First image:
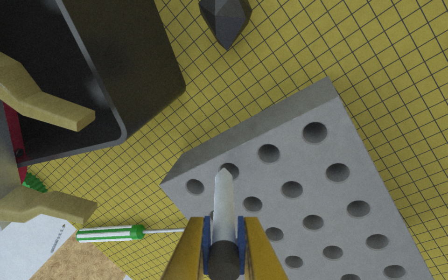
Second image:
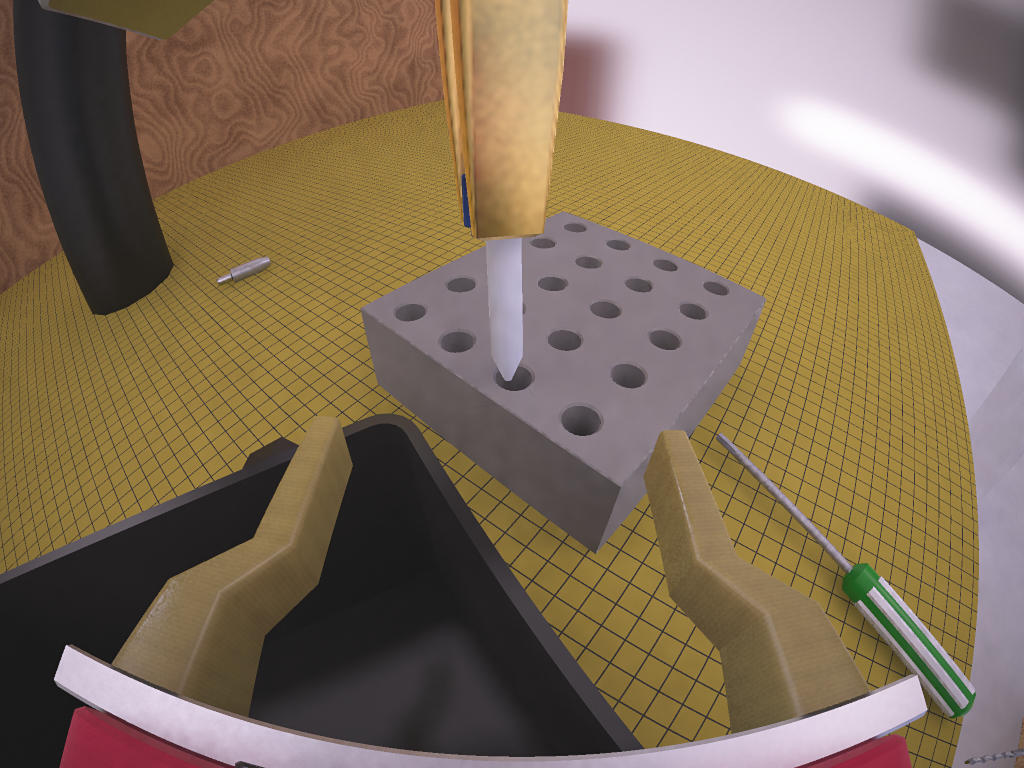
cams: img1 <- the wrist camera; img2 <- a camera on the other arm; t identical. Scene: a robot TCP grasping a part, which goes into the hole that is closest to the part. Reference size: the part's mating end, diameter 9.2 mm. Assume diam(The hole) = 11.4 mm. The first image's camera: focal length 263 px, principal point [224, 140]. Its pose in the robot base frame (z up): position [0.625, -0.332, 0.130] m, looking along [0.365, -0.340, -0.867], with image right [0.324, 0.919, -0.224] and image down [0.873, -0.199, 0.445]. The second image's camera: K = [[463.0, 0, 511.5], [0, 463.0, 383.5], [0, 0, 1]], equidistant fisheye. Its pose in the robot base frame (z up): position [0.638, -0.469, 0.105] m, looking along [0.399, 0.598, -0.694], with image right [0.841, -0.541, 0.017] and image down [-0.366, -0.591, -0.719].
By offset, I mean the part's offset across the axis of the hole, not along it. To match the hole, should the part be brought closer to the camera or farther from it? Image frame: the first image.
Farther

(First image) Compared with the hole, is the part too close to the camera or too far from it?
Too close

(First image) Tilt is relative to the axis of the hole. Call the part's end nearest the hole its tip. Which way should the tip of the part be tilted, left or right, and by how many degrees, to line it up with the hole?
Right, 13 degrees

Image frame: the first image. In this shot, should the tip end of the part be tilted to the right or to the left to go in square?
It should be tilted to the right.

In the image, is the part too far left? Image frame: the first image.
Yes

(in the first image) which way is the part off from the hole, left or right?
left
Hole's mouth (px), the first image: [229, 172]
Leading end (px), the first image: [223, 169]
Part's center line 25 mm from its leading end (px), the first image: [223, 199]
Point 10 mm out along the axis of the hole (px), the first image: [225, 182]
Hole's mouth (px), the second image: [513, 376]
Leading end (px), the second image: [507, 378]
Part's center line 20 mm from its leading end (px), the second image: [505, 316]
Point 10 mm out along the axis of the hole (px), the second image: [514, 350]
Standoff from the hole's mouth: 1.7 mm
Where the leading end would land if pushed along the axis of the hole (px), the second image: [507, 383]
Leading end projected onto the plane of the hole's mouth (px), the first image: [224, 167]
